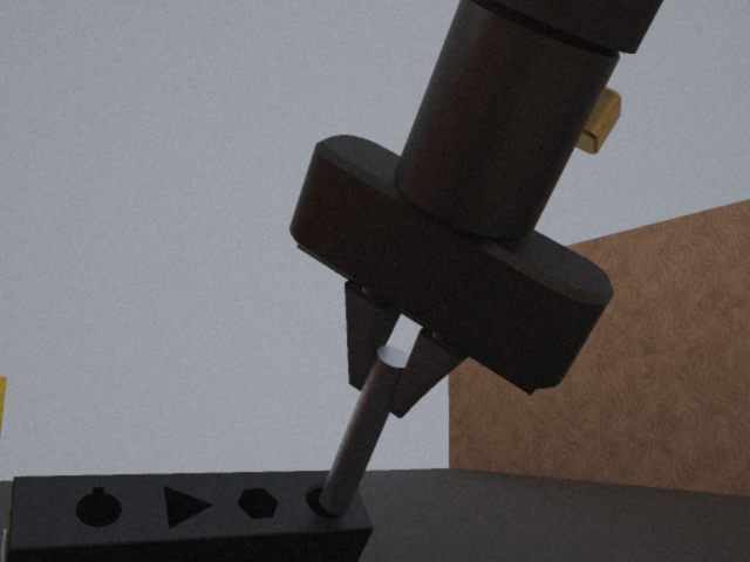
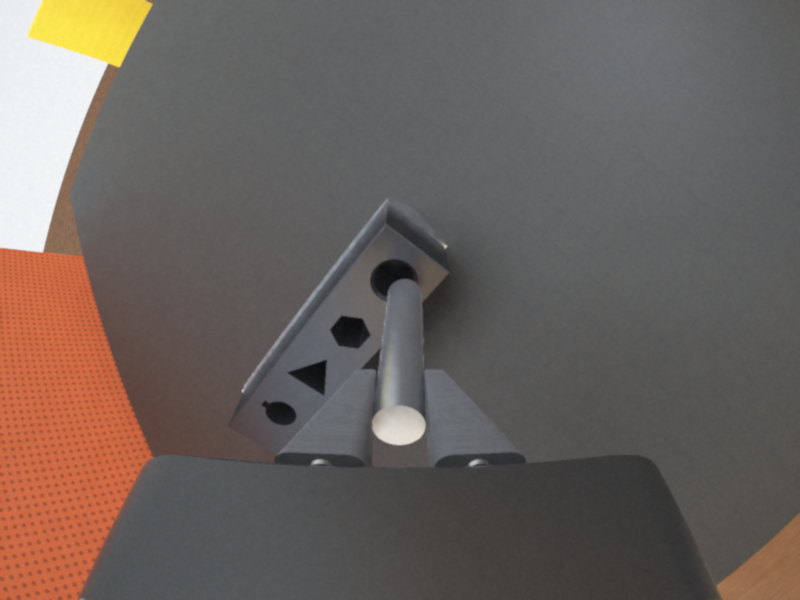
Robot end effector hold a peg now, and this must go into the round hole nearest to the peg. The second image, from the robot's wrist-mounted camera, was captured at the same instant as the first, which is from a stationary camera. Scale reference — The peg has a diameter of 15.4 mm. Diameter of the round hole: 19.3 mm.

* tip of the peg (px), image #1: (334, 502)
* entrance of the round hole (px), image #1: (327, 500)
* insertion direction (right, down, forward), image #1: [-0.32, 0.82, 0.46]
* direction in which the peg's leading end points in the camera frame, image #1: [-0.31, 0.84, 0.44]
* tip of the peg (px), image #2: (404, 294)
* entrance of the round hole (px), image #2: (394, 281)
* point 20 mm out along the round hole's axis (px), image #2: (393, 301)
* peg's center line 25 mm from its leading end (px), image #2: (403, 320)
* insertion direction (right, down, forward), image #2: [0.01, -0.45, 0.89]
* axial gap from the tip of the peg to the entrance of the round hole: 6.1 mm
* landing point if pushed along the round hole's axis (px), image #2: (404, 288)
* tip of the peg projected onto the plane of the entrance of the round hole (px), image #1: (331, 510)

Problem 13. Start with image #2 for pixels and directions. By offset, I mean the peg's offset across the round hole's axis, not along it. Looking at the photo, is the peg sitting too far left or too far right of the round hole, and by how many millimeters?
Too far right, 5.1 mm

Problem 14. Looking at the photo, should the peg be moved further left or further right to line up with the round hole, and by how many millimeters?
Further left, 5.1 mm

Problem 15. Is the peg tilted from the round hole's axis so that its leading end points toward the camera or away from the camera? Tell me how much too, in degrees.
away, 1°

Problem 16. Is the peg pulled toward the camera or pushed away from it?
pushed

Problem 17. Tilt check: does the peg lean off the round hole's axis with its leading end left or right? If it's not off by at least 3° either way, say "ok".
ok

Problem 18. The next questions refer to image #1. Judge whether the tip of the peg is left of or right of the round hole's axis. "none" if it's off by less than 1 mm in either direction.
right

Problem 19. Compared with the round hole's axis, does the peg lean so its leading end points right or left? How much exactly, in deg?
right, 1°

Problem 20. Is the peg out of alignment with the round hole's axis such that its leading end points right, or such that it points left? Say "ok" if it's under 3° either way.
ok
